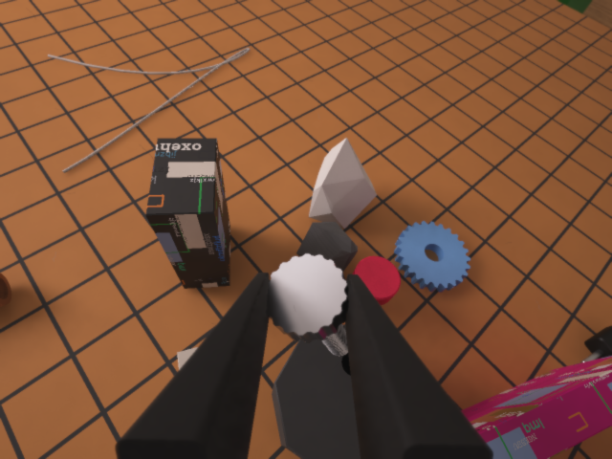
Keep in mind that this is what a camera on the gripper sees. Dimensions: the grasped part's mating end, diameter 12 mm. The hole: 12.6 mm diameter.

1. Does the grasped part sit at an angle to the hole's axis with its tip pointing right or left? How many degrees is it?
21° right
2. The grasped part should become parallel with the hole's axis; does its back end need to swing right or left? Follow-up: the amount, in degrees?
21° right
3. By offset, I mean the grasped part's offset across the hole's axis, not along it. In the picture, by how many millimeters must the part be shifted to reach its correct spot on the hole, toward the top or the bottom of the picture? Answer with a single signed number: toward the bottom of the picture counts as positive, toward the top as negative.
+6.7 mm
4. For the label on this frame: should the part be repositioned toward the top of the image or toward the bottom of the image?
Bottom
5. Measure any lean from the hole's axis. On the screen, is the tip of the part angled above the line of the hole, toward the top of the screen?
No
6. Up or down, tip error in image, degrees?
Down 2°
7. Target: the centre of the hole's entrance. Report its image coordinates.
[353, 362]
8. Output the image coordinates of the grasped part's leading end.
[339, 343]
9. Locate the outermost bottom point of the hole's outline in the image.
[354, 376]
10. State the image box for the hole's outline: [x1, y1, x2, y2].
[341, 349, 366, 376]
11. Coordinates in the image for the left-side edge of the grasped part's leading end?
[328, 344]
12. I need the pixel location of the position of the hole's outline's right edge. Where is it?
[366, 363]
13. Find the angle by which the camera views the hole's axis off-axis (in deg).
17
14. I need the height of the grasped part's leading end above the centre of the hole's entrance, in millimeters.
10.4
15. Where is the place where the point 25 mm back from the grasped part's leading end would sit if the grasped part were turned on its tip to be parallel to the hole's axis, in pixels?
[350, 330]
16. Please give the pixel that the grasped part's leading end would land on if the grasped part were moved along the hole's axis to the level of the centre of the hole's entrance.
[335, 348]
